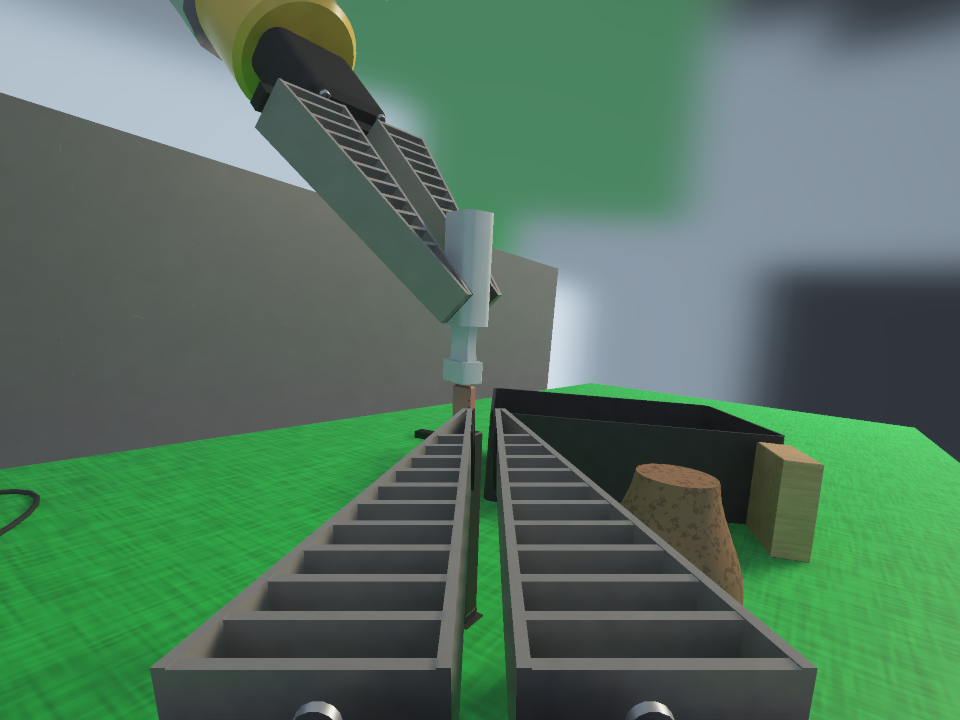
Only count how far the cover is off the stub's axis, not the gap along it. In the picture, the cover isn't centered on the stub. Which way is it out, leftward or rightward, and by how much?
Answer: Leftward, 1 mm
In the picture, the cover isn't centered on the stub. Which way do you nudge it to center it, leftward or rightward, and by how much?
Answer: Rightward, 1 mm
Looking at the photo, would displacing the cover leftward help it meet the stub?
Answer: No
